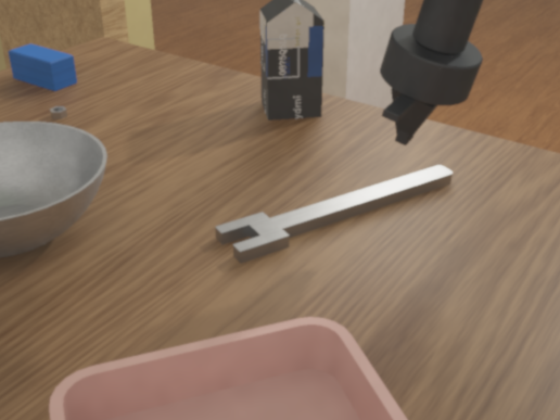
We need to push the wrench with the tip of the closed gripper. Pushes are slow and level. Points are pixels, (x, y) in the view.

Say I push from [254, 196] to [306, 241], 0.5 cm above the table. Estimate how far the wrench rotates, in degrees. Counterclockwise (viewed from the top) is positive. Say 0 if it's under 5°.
21
